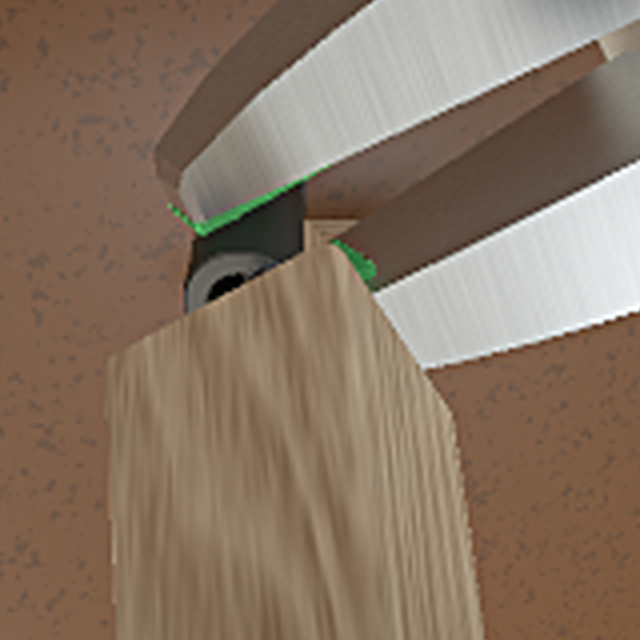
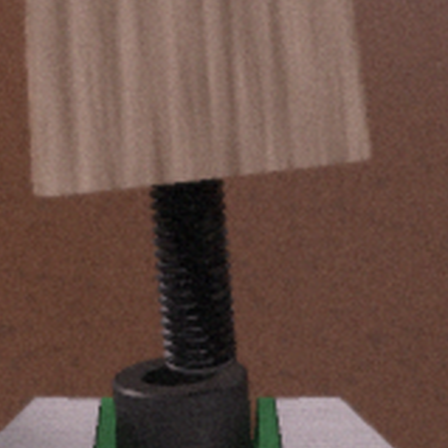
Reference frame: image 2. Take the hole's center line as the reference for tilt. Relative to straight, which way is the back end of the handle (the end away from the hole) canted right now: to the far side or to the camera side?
Camera side
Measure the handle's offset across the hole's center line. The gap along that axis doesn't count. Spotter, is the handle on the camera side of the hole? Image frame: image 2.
Yes
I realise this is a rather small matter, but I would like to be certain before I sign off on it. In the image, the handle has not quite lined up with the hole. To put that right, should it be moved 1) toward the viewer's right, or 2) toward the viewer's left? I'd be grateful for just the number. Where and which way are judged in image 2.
2
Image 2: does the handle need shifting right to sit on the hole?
no
